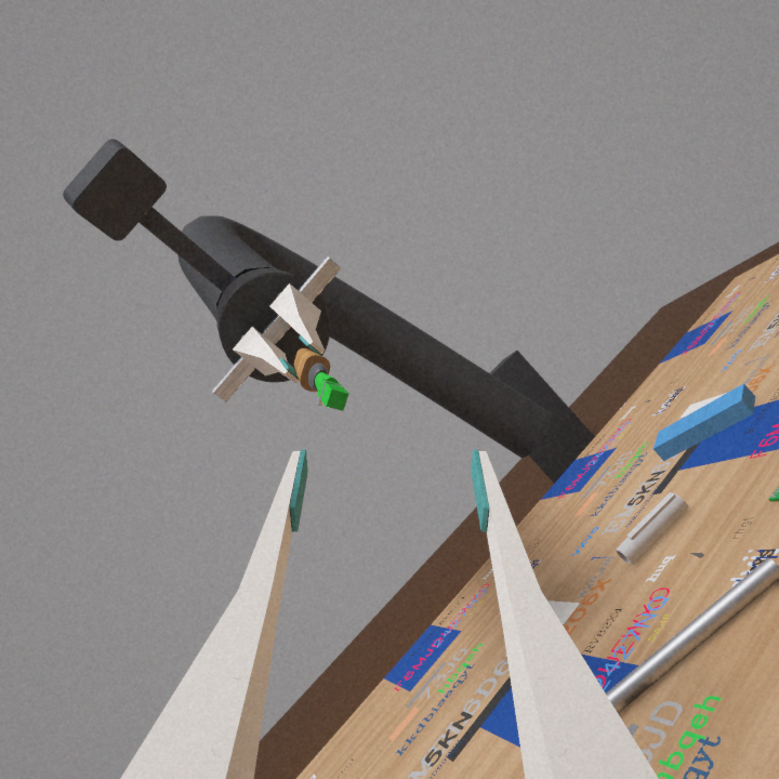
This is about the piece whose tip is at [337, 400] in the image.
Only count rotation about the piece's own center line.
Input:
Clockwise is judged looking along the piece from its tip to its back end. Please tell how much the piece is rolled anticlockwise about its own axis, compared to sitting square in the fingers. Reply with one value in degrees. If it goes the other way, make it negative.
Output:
24

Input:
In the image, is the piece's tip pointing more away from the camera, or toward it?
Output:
Toward

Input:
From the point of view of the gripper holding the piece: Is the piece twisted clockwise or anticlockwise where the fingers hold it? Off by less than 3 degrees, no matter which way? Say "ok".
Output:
Clockwise

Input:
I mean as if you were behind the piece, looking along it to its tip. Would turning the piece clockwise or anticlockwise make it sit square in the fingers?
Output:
Anticlockwise

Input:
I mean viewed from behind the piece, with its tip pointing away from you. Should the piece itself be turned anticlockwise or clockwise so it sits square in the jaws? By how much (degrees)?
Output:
24 degrees anticlockwise
